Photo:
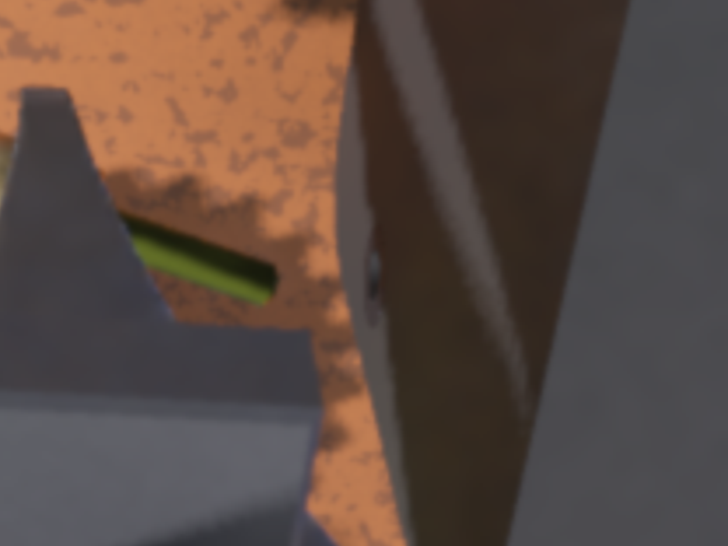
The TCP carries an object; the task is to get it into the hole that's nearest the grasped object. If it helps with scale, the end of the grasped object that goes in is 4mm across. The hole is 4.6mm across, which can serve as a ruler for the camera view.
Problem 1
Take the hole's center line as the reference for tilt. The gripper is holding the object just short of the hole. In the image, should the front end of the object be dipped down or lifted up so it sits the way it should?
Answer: up
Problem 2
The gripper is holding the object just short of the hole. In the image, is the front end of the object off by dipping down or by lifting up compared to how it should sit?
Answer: down
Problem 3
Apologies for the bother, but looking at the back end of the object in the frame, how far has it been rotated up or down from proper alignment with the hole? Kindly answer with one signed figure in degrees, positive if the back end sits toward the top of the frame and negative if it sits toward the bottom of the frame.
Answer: +15°
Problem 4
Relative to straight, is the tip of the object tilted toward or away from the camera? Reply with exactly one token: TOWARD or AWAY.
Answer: AWAY
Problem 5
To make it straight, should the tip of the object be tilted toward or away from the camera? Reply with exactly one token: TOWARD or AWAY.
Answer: TOWARD
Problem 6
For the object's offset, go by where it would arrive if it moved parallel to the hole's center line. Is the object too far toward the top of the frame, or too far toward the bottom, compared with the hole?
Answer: Too far toward the bottom
